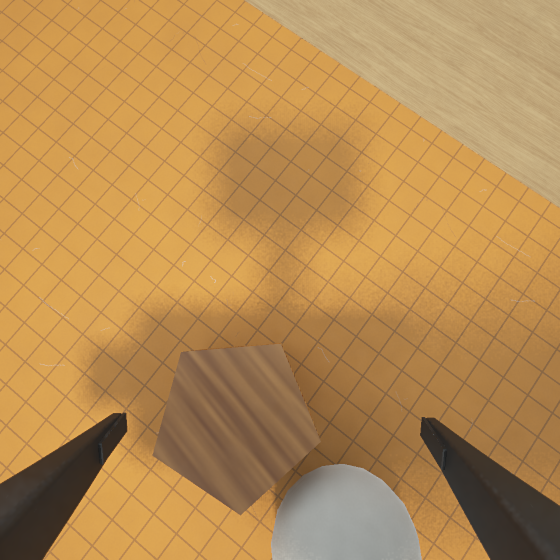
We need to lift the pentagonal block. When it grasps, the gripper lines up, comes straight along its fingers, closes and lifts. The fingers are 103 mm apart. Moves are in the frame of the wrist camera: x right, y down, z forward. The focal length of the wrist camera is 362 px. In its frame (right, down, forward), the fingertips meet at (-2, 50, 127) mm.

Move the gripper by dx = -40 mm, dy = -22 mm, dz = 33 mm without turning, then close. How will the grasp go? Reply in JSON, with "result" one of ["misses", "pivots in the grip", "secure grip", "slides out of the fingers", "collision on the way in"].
{"result": "slides out of the fingers"}

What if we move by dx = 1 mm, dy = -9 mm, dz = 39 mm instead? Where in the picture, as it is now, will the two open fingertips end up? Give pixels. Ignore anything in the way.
(164, 368) and (388, 371)

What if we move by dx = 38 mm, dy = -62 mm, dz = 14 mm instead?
(240, 249) and (505, 252)

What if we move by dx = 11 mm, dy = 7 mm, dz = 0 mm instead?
(157, 439) and (451, 444)

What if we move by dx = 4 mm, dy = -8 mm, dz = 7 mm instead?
(145, 393) and (423, 397)
